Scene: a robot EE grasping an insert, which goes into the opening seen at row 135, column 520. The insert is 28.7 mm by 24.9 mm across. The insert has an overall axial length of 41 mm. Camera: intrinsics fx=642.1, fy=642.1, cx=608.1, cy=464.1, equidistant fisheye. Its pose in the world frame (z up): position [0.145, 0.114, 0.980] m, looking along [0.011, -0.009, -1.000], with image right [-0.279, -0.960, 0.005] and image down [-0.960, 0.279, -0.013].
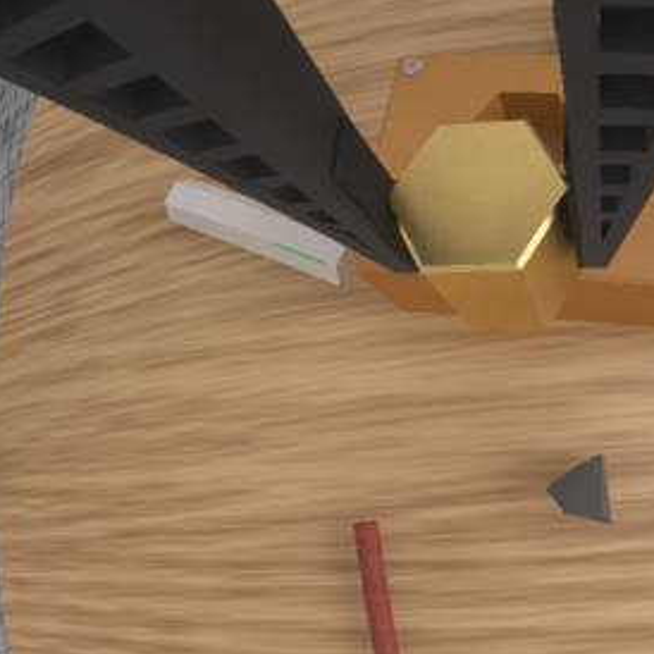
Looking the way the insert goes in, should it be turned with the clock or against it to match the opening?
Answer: With it
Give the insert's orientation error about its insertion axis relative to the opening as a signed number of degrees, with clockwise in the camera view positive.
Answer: -4°
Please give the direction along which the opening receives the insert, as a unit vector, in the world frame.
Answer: [0.00, 0.00, -1.00]
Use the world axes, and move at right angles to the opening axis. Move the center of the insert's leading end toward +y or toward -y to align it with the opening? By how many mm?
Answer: -y, 10.0 mm
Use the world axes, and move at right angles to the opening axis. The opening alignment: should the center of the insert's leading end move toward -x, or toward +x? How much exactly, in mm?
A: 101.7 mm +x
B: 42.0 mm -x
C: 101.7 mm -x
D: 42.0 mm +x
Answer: D
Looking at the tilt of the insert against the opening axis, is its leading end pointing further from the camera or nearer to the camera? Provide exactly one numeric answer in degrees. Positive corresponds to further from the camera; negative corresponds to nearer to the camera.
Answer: 0
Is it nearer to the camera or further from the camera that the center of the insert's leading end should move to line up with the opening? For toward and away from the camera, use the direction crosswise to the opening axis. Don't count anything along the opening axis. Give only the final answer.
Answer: Further
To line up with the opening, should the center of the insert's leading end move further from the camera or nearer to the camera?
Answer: Further
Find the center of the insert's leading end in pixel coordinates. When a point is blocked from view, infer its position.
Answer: (513, 274)
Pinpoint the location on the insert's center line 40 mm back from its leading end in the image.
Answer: (476, 194)
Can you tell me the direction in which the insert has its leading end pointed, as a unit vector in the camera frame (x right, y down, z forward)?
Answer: [-0.01, 0.01, 1.00]
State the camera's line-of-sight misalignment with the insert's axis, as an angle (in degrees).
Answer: 20°
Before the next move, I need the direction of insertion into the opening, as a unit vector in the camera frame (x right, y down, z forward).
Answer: [-0.01, 0.01, 1.00]
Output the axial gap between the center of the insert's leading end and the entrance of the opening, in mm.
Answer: 16.9 mm
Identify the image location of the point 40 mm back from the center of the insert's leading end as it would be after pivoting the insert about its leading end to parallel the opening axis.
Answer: (476, 194)
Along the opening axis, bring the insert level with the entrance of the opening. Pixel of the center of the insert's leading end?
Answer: (523, 296)
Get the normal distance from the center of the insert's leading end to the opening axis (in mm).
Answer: 43.2 mm
